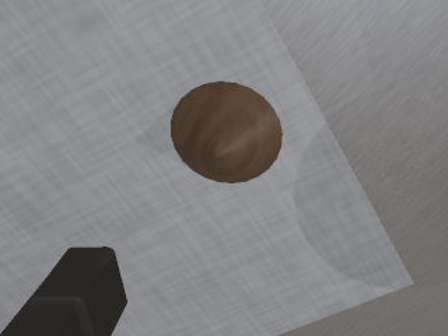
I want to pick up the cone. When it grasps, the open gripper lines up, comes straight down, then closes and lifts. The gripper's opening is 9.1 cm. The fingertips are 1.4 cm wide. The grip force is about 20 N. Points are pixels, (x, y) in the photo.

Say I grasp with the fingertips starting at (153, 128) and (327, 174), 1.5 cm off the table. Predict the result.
It slips out of the fingers as they lift.
